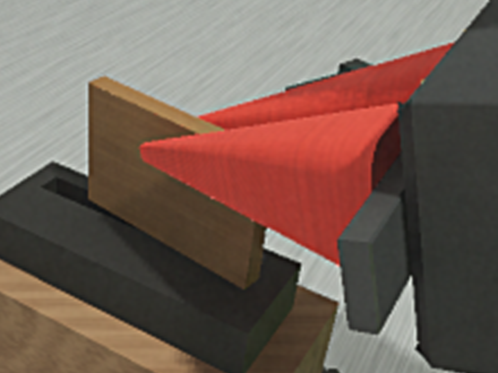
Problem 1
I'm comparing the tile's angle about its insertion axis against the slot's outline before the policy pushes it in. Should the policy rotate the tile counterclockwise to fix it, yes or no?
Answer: Yes.

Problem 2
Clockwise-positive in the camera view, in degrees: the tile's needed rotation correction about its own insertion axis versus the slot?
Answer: -9°

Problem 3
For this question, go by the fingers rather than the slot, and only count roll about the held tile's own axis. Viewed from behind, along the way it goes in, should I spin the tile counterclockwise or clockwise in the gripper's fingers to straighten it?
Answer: counterclockwise

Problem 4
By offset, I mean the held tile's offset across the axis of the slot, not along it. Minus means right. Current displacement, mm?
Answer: -13.4 mm

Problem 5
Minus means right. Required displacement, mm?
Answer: 13.4 mm

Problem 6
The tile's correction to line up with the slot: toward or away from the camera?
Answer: Away
